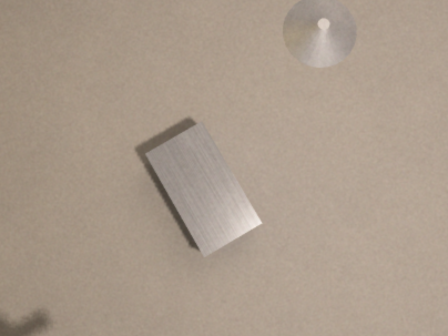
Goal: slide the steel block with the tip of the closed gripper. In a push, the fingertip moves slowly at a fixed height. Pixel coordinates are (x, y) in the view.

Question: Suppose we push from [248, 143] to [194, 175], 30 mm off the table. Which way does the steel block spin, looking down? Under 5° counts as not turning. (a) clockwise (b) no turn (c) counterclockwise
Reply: c

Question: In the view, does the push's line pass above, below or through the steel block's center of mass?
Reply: Above it

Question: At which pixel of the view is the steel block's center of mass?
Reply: [203, 189]
